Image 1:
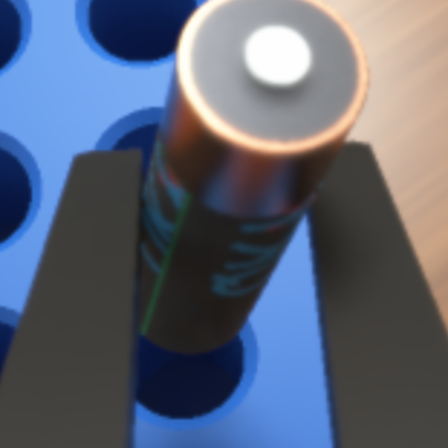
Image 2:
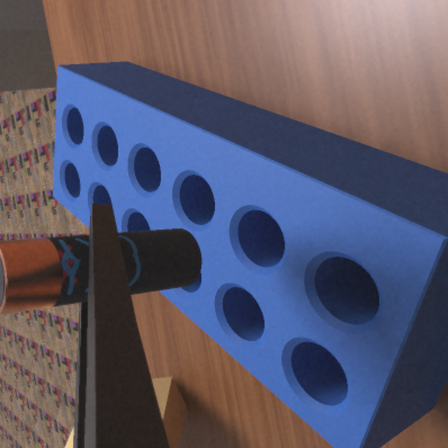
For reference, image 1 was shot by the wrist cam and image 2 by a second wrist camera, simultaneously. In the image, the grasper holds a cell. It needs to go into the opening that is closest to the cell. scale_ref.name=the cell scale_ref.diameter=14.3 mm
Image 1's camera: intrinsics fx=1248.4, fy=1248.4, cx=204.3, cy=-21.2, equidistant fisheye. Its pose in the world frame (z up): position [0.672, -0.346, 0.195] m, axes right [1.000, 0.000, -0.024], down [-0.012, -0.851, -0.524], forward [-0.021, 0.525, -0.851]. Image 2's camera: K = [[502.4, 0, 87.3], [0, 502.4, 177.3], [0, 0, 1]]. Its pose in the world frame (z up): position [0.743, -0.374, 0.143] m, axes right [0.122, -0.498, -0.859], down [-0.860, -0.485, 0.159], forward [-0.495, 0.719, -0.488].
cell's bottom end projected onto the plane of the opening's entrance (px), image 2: (256, 234)
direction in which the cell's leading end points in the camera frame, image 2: [0.85, 0.00, 0.53]
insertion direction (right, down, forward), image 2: [0.86, -0.16, 0.49]
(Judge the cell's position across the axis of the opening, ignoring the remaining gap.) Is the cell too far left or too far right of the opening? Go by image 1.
right
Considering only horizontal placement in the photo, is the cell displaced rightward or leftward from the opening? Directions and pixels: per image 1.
It's displaced rightward.
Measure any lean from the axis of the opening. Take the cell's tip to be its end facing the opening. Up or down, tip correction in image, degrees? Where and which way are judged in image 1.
Up 2°
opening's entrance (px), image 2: (255, 240)
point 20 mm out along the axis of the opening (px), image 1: (174, 312)
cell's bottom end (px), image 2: (182, 257)
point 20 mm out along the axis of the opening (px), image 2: (201, 257)
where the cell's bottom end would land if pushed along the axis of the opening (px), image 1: (195, 353)
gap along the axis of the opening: 26.7 mm
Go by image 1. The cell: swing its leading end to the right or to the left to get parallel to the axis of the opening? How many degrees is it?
right, 9 deg
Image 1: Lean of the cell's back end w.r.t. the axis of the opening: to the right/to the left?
right
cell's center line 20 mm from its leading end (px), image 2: (116, 264)
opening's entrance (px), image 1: (181, 355)
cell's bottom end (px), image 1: (187, 292)
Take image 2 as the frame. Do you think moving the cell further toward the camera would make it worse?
Yes
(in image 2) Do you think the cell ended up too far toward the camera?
Yes
